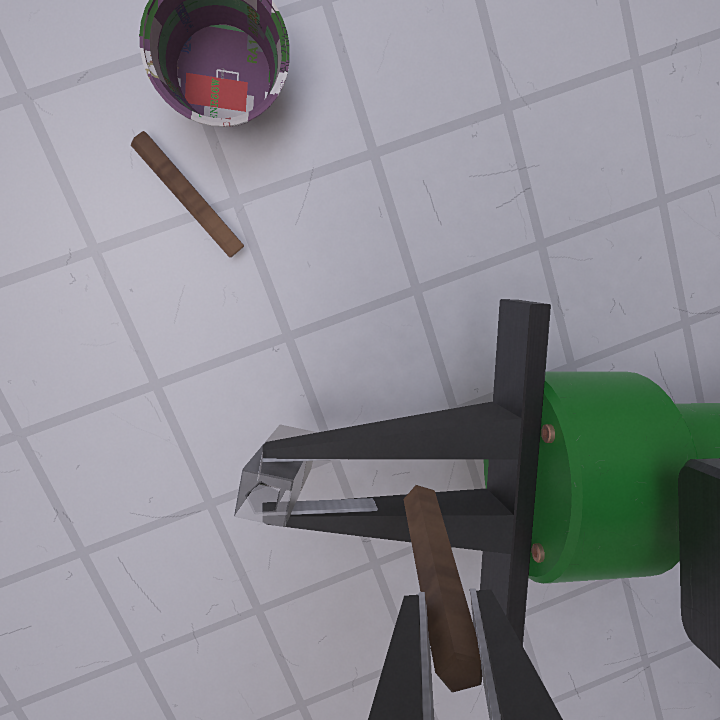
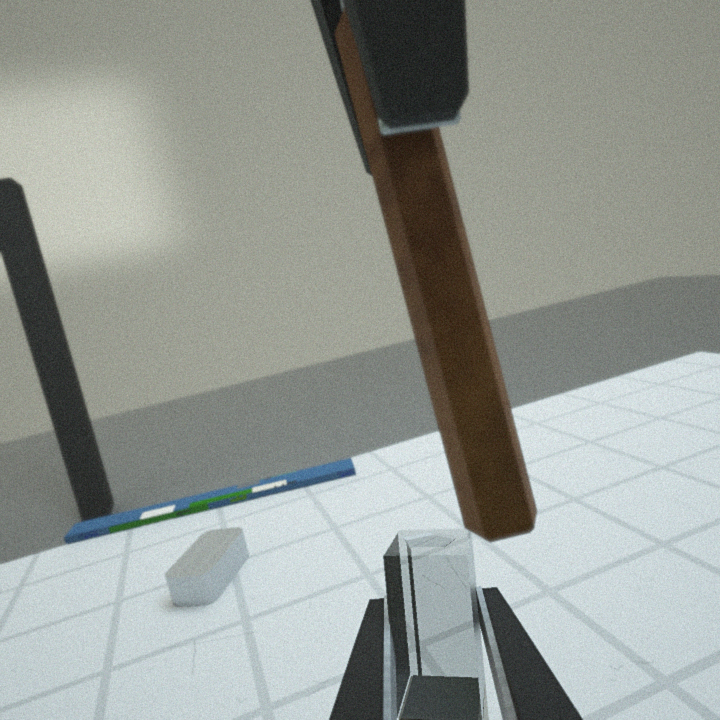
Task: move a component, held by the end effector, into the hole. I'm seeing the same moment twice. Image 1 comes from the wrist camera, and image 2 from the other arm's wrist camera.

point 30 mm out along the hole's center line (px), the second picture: x=412, y=356
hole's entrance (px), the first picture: x=263, y=499
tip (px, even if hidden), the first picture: x=420, y=497
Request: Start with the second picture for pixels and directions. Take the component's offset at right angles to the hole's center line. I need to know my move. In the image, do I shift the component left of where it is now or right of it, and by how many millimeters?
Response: Left of it, 9.1 mm
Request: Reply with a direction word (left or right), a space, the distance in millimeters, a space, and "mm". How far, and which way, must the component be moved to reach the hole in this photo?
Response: left 9.1 mm
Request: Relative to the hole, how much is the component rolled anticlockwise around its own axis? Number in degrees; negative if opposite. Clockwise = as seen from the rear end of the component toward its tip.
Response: 10
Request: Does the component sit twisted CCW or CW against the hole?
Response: It sits twisted 10° CCW.
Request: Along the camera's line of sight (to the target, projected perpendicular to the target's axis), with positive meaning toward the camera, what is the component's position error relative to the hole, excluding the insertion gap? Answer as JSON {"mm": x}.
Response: {"mm": 38.2}
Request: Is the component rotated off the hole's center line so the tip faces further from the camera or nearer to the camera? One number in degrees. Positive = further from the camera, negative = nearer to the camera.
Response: 5
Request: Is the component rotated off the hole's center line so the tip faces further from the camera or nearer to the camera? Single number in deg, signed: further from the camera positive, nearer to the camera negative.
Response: 5
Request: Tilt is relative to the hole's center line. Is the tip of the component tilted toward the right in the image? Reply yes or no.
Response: yes
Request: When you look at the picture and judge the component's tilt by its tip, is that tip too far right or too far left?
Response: The tip is too far right.
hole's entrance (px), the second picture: x=429, y=539
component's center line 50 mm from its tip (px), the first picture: x=461, y=672
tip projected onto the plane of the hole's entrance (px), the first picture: x=417, y=481
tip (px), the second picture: x=504, y=528
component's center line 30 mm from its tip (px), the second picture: x=425, y=225
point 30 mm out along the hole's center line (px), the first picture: x=230, y=551
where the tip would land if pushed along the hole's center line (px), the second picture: x=516, y=651
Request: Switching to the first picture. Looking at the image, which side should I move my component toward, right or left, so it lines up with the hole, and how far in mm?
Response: Left, 36.3 mm
